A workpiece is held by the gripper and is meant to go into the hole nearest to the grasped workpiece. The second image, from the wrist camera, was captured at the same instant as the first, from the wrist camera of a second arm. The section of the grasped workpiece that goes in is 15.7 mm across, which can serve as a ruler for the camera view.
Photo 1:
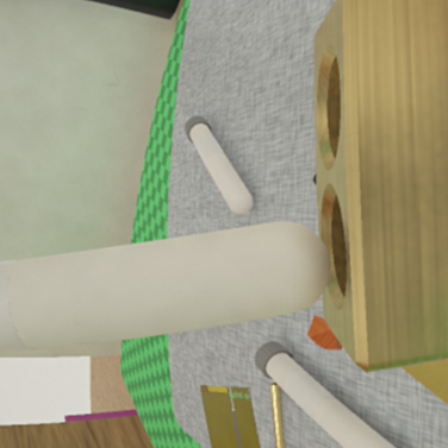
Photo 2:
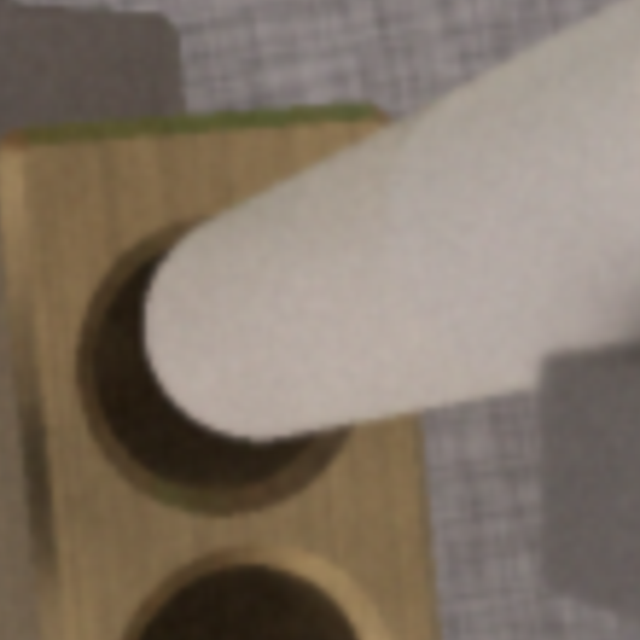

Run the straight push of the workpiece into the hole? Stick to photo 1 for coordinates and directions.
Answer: Not yet. Tilt the workpiece's back end 6 degrees toward the top of the picture, pivoting on its tip. Shift the workpiece 0.0021 m toward the top of the picture. Then slide it straight in.
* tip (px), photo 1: (328, 259)
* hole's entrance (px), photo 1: (332, 246)
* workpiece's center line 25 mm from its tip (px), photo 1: (184, 283)
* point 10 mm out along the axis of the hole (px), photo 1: (273, 250)
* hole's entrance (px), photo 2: (223, 365)
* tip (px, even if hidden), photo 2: (227, 335)
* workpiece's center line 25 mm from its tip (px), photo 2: (341, 295)
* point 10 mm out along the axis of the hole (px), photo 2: (265, 369)
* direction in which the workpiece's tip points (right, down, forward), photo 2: [-0.30, 0.21, 0.93]
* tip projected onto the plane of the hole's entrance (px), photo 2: (225, 335)
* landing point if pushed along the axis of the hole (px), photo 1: (332, 259)
